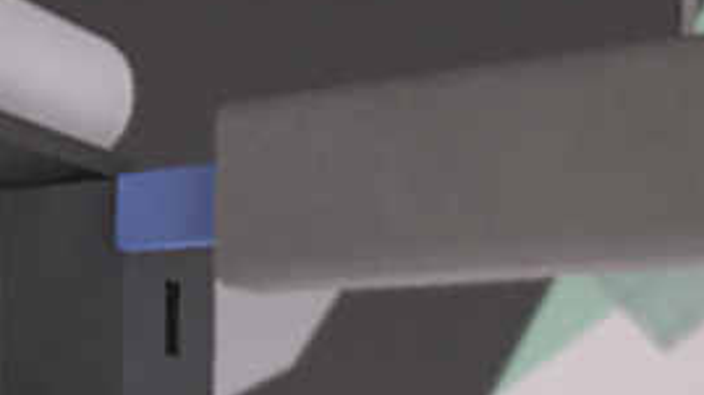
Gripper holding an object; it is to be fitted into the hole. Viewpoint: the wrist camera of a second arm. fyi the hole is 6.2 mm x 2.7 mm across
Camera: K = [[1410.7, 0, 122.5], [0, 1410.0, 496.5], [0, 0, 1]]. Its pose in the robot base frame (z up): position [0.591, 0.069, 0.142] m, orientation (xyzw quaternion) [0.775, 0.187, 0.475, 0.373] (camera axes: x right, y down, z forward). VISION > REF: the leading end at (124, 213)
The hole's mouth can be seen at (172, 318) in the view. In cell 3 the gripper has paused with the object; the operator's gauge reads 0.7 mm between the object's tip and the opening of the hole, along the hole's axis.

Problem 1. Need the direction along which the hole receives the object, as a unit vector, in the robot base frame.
[0.01, -0.74, -0.67]
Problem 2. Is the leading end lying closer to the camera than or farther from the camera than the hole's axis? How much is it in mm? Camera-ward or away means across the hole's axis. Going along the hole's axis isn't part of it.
8.4 mm closer
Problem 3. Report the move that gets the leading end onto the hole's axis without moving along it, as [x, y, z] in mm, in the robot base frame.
[9.3, -4.9, 5.6]
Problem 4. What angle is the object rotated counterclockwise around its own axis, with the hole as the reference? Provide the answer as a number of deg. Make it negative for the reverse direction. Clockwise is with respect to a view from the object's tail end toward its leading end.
0
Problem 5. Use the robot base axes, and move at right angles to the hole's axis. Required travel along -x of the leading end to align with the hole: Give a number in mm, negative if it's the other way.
-9.3
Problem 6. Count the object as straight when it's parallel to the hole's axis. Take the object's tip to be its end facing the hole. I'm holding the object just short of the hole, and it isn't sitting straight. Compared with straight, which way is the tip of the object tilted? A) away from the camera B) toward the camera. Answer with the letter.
A
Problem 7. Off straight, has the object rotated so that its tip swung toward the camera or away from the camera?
Away from the camera
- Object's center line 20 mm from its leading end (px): (364, 189)
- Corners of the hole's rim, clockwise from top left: (165, 278), (180, 282), (179, 357), (164, 355)
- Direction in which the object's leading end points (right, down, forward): [-0.82, -0.03, 0.58]
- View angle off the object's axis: 55°
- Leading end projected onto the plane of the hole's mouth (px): (115, 214)
